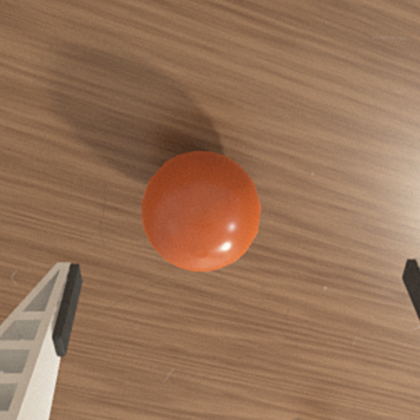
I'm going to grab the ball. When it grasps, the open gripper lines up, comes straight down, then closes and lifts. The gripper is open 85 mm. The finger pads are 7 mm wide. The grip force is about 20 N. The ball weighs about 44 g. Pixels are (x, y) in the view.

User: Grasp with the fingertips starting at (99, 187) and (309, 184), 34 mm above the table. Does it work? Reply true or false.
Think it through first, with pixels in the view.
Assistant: Way in: clear.
The fingers overlap it by 11 mm from their tips.
They meet a corner or a slope.
That's too steep for friction to hold.
Answer: false
